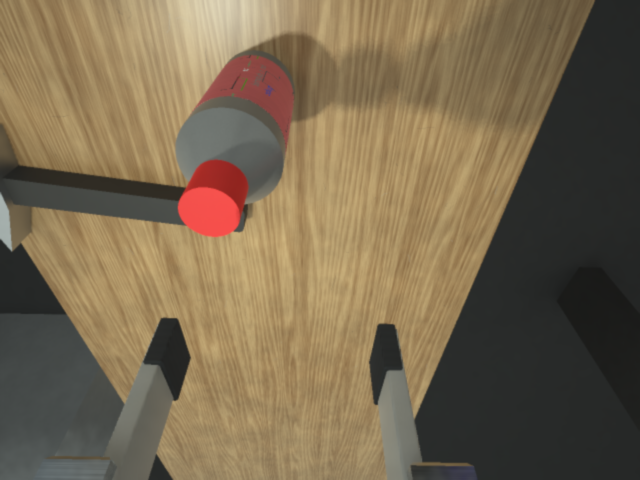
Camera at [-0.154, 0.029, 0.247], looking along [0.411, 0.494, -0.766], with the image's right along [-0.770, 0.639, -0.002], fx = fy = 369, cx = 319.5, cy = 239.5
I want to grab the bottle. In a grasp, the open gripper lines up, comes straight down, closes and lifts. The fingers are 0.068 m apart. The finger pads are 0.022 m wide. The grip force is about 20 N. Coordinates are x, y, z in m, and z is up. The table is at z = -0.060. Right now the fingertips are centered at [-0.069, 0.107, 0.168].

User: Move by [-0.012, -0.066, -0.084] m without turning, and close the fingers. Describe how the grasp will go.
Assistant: The fingers miss it, and close on air.

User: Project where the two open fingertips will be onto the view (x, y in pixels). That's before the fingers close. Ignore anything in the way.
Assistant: [133, 95] and [290, 101]

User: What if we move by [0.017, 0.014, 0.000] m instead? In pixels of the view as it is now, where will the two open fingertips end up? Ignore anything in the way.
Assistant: [186, 370] and [356, 374]

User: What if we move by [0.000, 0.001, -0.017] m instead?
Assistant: [199, 303] and [369, 308]
